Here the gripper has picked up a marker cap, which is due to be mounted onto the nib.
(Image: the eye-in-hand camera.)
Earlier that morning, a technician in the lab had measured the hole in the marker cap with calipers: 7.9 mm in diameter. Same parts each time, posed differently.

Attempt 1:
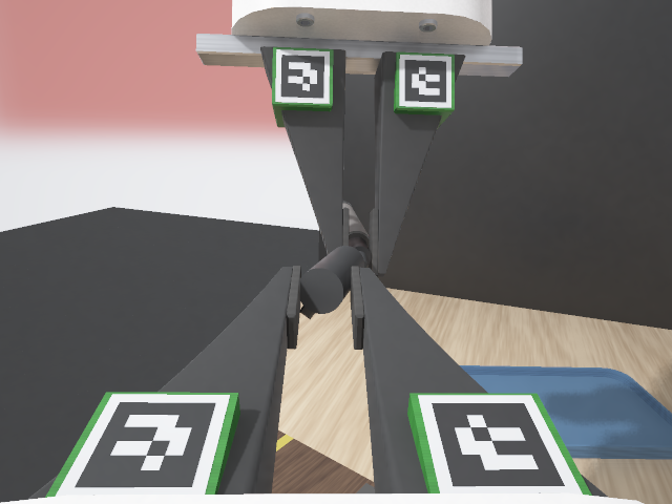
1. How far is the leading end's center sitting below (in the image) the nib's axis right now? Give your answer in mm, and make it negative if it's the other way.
-0.7
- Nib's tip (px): (363, 264)

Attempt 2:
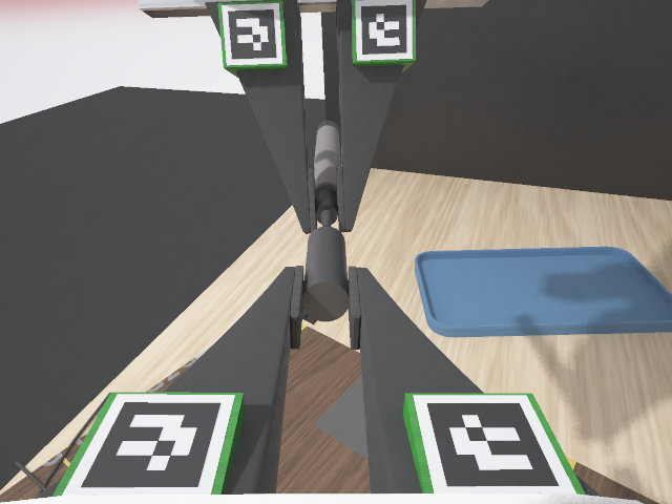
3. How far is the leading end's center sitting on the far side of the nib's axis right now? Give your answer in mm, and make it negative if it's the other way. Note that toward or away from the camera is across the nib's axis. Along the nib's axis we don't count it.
0.0
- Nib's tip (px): (326, 228)

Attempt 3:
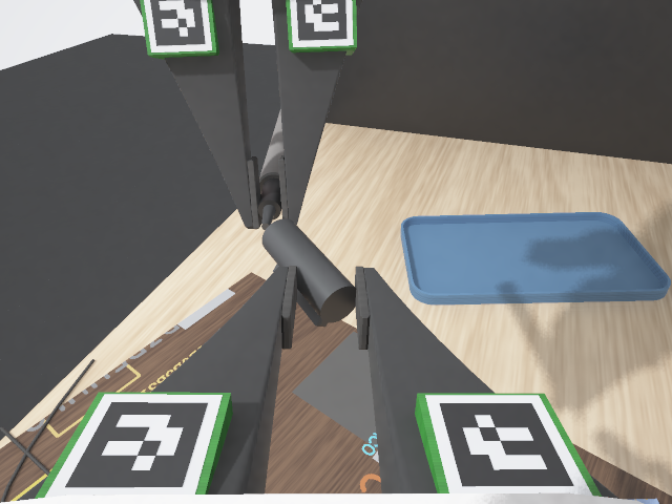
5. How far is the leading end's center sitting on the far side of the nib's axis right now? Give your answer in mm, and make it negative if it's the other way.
-2.8
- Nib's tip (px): (265, 226)
